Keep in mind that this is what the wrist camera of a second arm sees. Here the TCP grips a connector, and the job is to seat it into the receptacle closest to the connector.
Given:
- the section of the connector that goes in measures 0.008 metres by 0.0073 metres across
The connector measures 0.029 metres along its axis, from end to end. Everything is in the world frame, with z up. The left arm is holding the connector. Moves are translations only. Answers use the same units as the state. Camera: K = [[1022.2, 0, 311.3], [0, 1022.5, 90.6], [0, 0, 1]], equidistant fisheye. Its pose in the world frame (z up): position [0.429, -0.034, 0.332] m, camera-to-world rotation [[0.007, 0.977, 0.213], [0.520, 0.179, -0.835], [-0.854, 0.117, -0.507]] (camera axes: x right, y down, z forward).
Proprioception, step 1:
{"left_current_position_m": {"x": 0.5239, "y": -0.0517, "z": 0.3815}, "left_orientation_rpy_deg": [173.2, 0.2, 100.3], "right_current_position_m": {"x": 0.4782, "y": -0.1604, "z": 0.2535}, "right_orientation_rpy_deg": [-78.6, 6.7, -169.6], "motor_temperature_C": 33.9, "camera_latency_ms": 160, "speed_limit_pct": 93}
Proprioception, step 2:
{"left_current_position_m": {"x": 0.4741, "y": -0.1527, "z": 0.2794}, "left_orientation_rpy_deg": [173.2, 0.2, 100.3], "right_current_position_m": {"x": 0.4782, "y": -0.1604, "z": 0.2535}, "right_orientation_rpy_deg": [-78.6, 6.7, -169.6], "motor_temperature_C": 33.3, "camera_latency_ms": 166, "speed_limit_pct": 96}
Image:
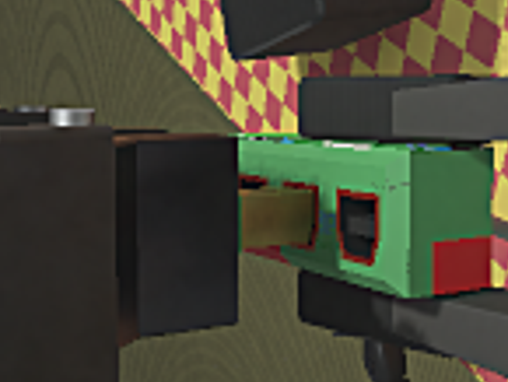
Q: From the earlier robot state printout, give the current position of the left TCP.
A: {"x": 0.4741, "y": -0.1527, "z": 0.2794}

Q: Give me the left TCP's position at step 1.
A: {"x": 0.5239, "y": -0.0517, "z": 0.3815}

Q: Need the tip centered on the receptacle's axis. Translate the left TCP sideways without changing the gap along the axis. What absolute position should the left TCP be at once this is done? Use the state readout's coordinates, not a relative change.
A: {"x": 0.4742, "y": -0.1527, "z": 0.2794}
